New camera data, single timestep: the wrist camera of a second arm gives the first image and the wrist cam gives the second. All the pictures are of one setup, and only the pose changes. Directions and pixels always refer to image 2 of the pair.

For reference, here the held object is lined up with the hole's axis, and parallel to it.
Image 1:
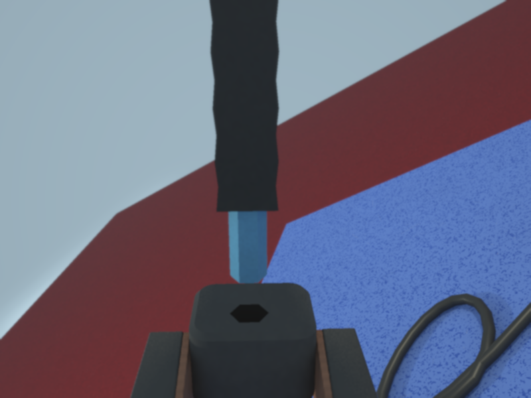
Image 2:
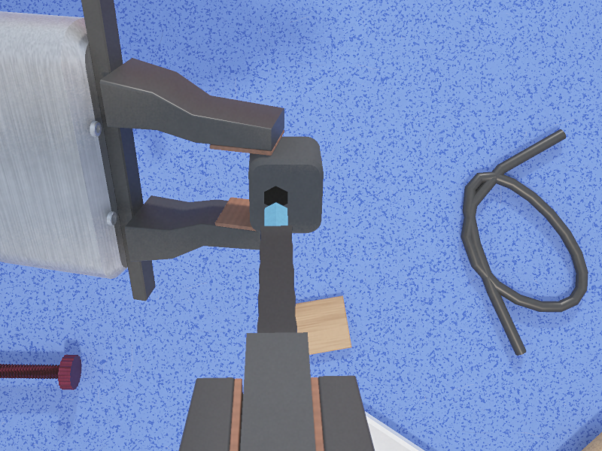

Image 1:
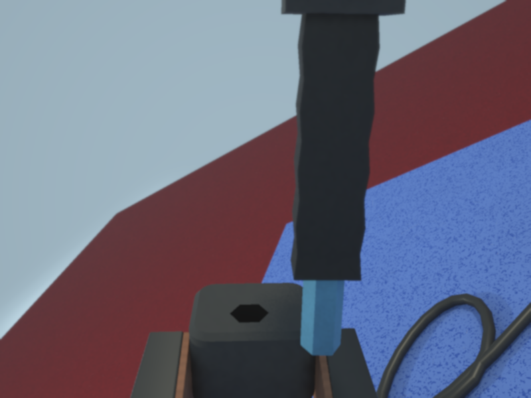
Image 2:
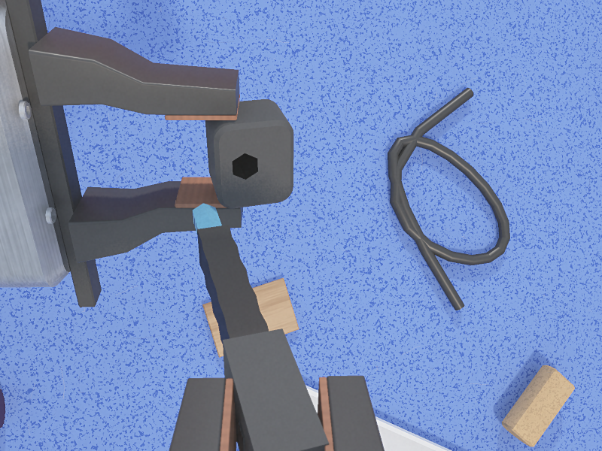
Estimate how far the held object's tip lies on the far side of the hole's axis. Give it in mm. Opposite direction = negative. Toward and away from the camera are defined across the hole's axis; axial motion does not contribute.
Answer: +10.4
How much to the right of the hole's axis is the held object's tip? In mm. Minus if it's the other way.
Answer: -15.9
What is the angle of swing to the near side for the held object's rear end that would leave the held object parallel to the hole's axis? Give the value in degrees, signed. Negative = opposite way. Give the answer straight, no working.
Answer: +2
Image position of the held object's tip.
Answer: [204, 213]
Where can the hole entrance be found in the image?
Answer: [245, 166]

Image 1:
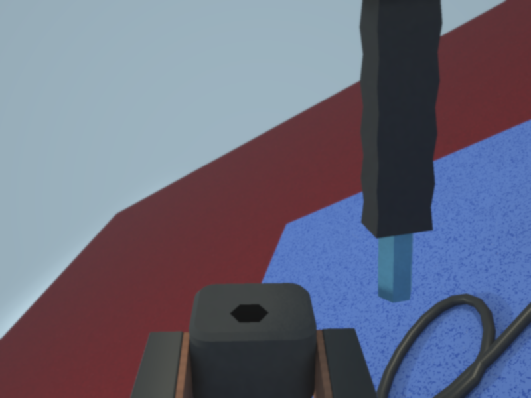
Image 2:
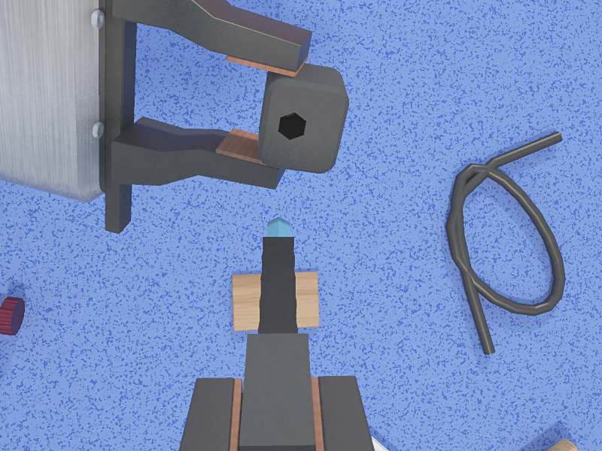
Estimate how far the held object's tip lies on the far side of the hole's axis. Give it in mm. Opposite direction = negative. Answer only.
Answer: +31.8
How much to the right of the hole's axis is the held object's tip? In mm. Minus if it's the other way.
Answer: -5.0
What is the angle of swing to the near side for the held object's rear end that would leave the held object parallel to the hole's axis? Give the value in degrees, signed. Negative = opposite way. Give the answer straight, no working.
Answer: -4
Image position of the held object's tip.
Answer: [278, 227]
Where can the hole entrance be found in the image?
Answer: [292, 126]

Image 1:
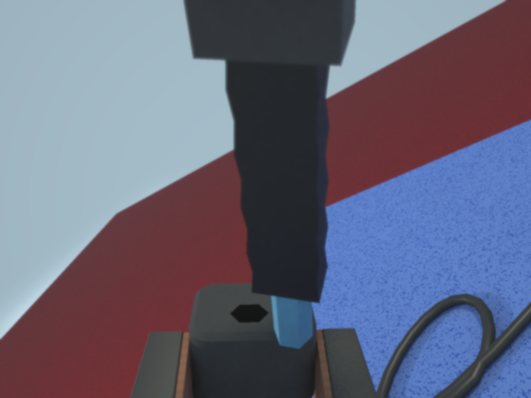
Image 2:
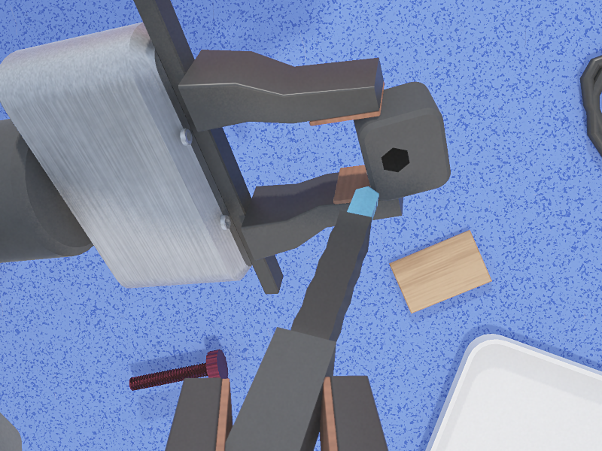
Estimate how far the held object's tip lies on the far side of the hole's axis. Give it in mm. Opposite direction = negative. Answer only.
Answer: +8.3
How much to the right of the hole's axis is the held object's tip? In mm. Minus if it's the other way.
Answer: -10.7
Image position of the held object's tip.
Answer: [367, 196]
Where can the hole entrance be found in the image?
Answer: [395, 160]

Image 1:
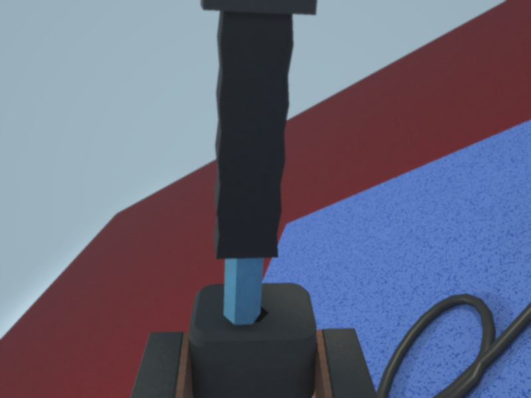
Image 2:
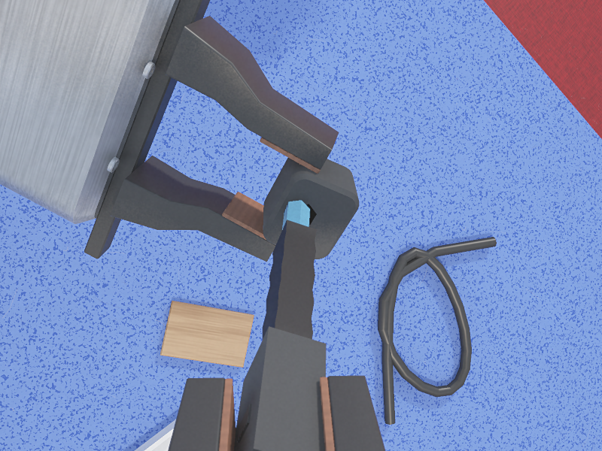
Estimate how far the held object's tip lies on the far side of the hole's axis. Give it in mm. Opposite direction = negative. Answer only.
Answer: -2.7
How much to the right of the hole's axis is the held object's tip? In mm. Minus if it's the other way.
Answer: -1.6
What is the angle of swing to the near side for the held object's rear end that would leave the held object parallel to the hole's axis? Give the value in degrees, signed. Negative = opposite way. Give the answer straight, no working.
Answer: +1
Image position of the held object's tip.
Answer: [297, 209]
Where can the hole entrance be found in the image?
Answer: [302, 215]
